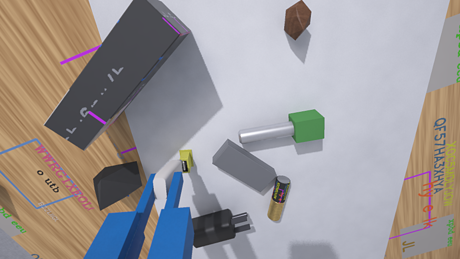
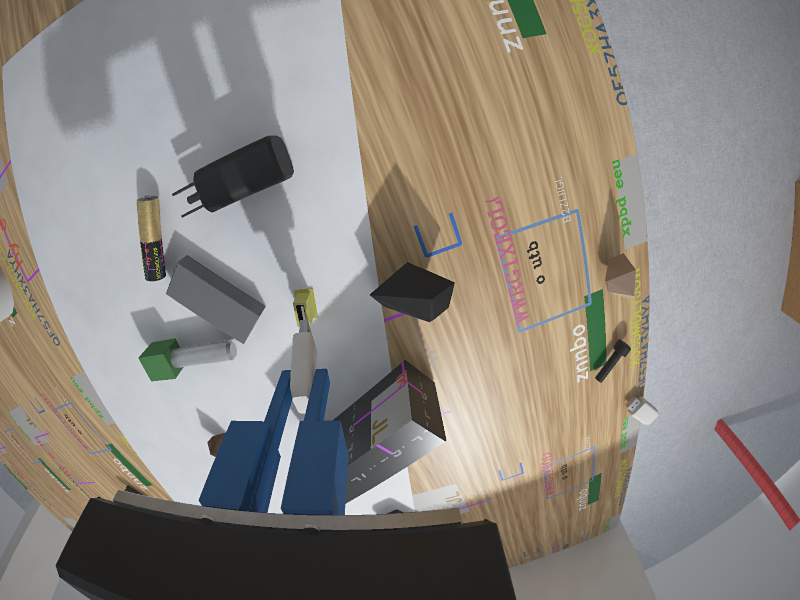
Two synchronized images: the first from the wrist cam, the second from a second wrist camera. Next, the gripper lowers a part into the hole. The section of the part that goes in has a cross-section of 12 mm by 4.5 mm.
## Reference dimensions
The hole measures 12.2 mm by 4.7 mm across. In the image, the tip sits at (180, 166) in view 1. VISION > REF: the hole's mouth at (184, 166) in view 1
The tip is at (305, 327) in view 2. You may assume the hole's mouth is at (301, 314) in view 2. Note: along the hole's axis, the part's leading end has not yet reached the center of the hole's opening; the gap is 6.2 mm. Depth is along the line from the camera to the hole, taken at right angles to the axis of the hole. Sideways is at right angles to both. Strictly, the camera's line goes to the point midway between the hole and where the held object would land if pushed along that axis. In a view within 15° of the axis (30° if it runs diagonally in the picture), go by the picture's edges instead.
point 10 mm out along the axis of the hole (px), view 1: (183, 172)
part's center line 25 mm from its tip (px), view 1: (171, 175)
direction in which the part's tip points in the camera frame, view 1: [0.06, -0.14, 0.99]
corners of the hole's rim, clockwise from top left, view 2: (295, 305), (303, 304), (307, 323), (299, 324)
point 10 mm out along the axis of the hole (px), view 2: (298, 323)
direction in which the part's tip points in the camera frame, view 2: [-0.15, -0.67, 0.73]
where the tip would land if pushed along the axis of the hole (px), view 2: (307, 321)
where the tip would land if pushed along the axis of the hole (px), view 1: (181, 162)
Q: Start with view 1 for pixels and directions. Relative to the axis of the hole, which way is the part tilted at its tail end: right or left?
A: left
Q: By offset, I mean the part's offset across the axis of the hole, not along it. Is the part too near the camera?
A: Yes
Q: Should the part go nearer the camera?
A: No
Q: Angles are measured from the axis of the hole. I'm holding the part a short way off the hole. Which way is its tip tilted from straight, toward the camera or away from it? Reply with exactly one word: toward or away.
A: away
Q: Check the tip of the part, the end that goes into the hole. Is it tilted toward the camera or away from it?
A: Away from it
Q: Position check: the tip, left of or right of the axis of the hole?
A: left
